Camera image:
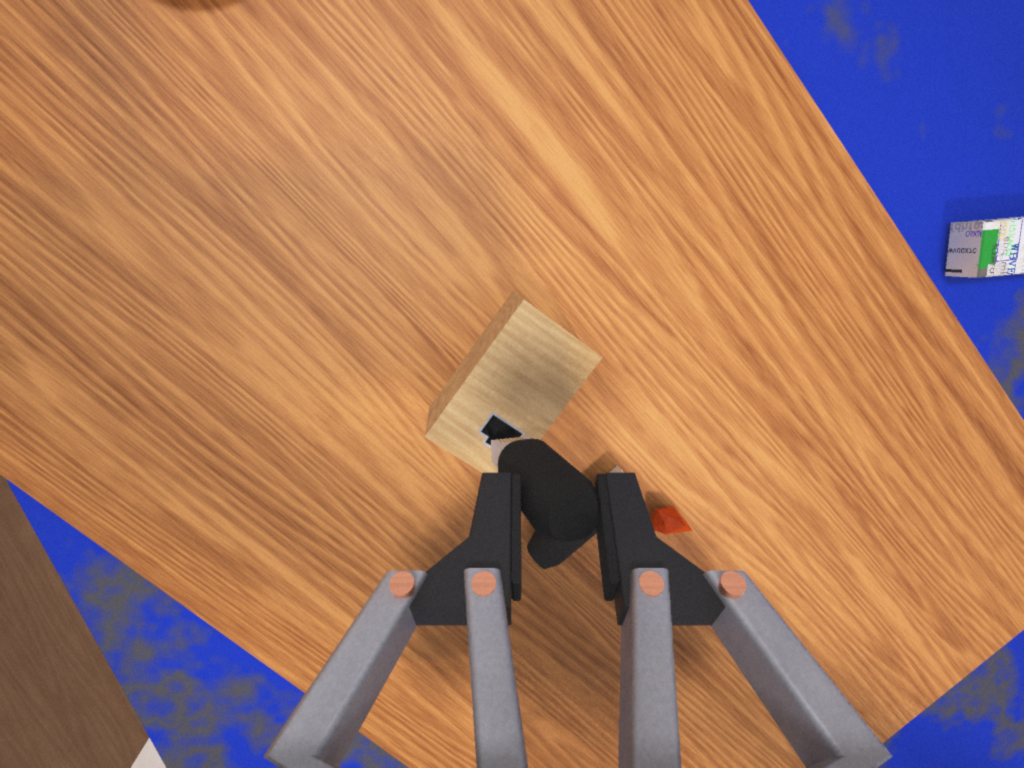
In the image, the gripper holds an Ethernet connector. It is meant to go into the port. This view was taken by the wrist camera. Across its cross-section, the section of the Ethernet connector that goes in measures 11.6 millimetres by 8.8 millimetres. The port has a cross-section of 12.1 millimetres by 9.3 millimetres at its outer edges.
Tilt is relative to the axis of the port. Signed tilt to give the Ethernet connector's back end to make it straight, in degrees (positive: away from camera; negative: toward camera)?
+2°
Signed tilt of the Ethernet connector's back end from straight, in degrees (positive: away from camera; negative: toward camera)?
-2°
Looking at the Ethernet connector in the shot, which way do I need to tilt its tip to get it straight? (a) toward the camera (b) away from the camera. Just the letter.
a
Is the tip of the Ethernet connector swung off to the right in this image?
No.
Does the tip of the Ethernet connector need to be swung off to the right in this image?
Yes.
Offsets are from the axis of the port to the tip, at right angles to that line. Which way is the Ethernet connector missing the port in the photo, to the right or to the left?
It's missing it to the right.
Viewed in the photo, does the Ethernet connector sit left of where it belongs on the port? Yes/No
No
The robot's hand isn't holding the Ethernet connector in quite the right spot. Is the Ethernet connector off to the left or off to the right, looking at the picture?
It's off to the right.
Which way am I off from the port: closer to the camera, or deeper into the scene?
Closer to the camera.
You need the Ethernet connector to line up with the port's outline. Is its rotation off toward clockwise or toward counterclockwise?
It's off toward counterclockwise.
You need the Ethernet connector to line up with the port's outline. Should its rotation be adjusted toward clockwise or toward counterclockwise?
It should be adjusted toward clockwise.
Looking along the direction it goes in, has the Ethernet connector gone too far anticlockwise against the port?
Yes
